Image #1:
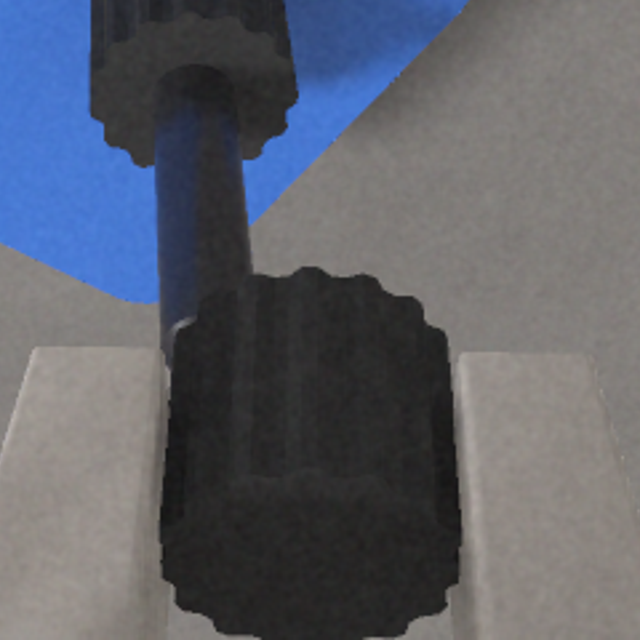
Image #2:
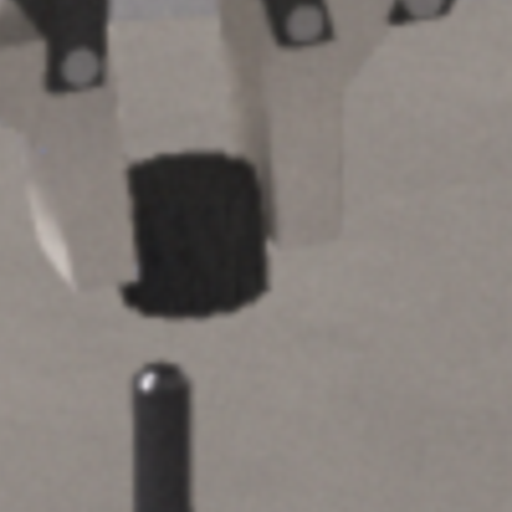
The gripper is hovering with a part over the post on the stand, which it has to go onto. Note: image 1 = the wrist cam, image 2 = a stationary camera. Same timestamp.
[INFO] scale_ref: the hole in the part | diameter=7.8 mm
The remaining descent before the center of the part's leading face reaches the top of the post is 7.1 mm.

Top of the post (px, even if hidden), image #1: (211, 362)
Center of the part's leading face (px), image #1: (311, 362)
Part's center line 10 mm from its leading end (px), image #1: (310, 491)
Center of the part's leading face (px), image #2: (195, 289)
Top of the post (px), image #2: (161, 368)
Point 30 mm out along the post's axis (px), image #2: (158, 135)
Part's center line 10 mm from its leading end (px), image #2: (187, 215)
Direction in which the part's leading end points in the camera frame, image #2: [0.13, 0.95, 0.29]
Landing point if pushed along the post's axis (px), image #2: (195, 344)
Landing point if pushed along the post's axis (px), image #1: (300, 285)

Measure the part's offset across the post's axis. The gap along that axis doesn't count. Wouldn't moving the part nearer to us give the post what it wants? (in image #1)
No

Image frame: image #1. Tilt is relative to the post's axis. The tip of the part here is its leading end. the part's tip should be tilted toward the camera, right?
no

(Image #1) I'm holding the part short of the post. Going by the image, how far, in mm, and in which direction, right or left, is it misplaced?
6.9 mm, right

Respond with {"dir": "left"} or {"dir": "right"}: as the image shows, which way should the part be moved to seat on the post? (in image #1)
{"dir": "left"}

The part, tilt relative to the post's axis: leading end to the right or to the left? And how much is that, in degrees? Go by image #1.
6° right
